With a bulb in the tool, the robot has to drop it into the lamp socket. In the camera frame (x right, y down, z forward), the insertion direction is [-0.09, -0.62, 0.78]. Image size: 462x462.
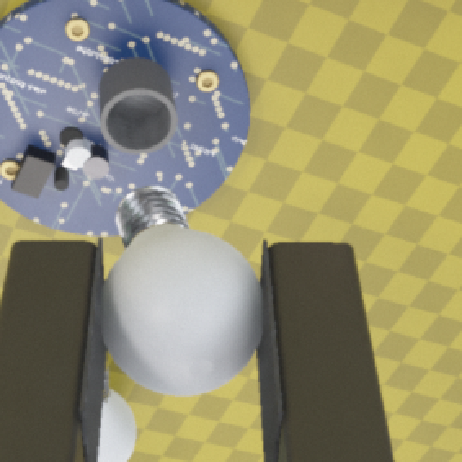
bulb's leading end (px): [148, 211]
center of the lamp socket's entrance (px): [139, 122]
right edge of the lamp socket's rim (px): [171, 119]
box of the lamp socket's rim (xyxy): [106, 94, 171, 149]
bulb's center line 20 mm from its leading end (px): [172, 282]
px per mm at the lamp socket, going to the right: 4.8
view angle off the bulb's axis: 37°
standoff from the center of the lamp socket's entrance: 35.0 mm
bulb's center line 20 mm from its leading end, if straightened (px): [156, 287]
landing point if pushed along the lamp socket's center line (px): [136, 107]
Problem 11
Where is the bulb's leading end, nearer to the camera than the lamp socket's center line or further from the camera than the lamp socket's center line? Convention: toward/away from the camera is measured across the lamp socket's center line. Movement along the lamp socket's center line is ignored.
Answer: nearer
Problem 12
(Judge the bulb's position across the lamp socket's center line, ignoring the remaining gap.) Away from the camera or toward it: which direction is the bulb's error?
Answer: Toward the camera.
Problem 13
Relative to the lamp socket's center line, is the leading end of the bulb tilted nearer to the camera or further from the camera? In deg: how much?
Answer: 1° further
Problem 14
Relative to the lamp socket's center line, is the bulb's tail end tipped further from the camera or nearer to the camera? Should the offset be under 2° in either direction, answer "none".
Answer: none
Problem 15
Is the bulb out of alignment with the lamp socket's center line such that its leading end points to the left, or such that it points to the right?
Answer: left
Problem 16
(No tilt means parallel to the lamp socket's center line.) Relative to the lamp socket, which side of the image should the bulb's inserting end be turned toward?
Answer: Right
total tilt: 7°
